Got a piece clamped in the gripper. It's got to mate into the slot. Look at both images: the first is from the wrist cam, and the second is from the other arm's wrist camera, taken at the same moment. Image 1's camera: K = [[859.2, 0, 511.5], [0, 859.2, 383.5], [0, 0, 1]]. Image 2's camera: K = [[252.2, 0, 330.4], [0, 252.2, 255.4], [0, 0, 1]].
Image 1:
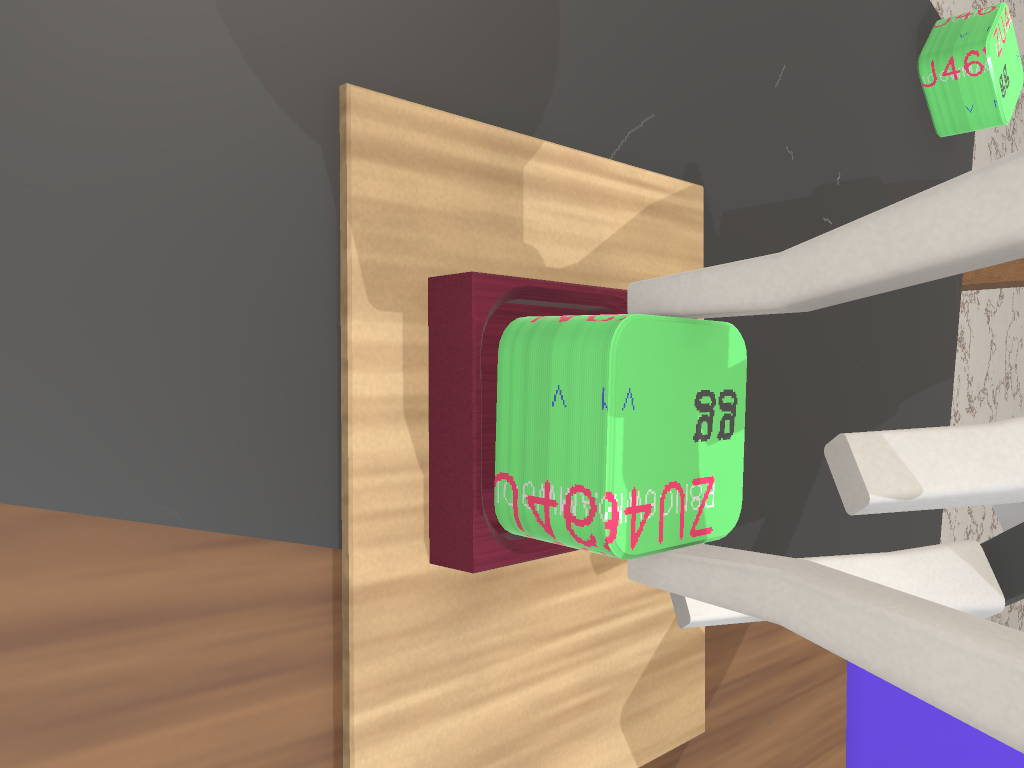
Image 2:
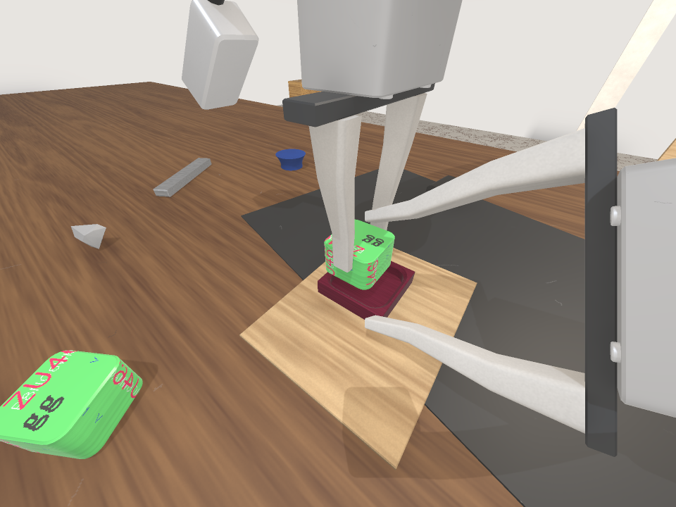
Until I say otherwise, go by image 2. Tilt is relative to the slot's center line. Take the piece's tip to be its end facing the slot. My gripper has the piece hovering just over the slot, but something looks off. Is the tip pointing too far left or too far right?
Too far right.

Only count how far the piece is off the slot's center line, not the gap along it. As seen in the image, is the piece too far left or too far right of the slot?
Too far left

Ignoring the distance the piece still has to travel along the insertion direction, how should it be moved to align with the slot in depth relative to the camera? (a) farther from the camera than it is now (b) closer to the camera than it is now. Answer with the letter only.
b

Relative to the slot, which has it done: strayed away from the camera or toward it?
away

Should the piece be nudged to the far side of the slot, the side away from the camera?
No
